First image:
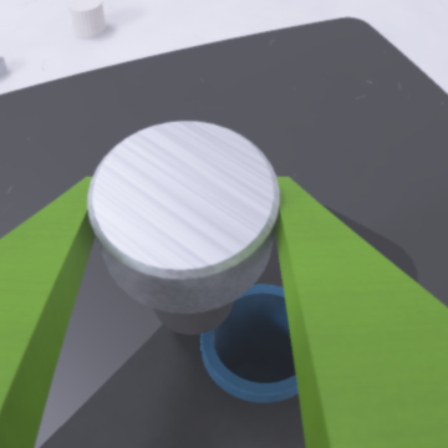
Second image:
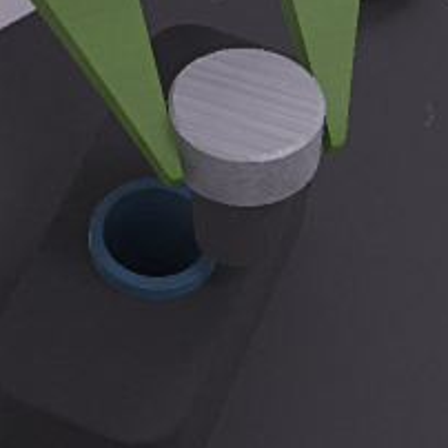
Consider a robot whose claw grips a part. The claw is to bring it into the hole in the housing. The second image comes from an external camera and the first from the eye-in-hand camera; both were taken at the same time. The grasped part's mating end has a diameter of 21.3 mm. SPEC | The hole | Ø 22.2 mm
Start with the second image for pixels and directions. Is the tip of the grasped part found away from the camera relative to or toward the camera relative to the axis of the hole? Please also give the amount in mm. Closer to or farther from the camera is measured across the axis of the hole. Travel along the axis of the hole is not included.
Toward, 1 mm
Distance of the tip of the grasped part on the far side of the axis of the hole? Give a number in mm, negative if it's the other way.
-1
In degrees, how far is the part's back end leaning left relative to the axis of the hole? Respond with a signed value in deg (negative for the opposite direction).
3
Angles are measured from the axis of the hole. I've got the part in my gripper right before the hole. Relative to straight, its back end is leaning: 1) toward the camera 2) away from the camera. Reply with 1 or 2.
2
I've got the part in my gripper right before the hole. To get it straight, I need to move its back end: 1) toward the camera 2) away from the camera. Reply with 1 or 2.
1
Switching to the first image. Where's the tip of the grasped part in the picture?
[192, 296]
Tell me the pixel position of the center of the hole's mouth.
[264, 336]
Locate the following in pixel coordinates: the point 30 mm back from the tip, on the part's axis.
[185, 222]
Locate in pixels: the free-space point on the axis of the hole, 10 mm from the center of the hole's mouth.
[267, 313]
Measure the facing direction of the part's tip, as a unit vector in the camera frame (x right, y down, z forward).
[0.00, 0.61, 0.80]
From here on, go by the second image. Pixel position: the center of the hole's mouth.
[155, 231]
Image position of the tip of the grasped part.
[237, 232]
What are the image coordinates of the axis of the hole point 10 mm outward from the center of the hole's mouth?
[157, 205]
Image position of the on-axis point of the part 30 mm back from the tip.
[244, 134]
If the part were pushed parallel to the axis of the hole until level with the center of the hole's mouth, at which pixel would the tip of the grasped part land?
[235, 245]
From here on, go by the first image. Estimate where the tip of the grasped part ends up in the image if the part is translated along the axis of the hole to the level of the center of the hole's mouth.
[193, 308]
